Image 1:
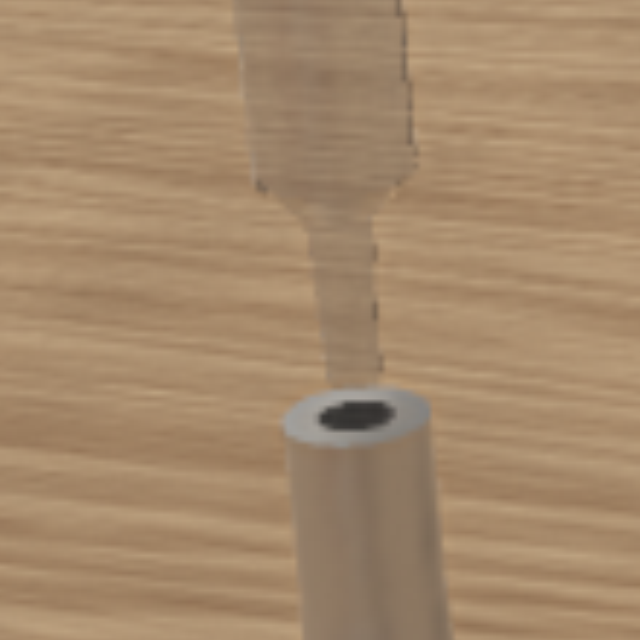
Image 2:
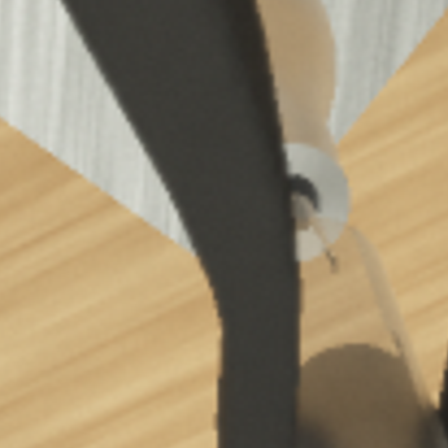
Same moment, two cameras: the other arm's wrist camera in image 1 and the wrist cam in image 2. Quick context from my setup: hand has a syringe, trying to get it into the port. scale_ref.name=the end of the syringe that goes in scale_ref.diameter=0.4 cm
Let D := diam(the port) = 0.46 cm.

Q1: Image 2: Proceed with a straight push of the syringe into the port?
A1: Yes. It's lined up and straight, so push it straight in.
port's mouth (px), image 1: [356, 415]
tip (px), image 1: [354, 379]
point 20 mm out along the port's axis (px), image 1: [326, 97]
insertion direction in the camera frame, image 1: [0.09, 0.95, 0.29]
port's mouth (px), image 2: [288, 204]
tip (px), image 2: [291, 215]
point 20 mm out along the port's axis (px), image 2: [320, 314]
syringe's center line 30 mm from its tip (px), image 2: [345, 391]
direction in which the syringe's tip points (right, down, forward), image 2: [-0.04, -0.56, 0.83]
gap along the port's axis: 2.3 mm
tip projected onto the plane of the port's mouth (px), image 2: [288, 203]
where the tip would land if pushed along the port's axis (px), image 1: [357, 415]
